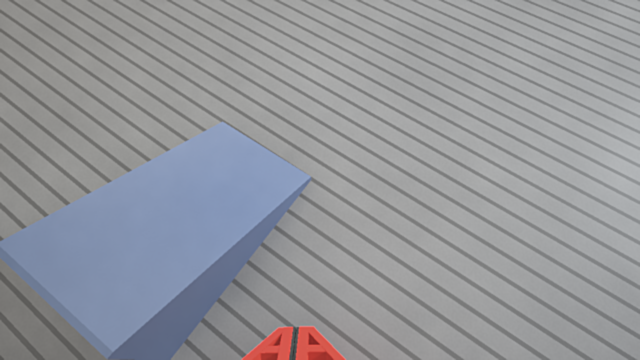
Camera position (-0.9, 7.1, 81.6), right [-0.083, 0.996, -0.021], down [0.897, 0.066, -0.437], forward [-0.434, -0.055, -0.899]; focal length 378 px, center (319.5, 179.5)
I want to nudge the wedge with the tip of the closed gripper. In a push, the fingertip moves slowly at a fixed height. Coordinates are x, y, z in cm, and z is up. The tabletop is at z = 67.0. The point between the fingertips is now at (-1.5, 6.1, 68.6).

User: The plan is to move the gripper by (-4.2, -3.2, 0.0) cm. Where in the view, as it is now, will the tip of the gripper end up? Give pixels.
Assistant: (224, 210)

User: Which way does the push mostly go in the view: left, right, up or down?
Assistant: up

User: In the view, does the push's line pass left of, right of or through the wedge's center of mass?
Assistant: Right of it

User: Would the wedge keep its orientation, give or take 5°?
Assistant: No
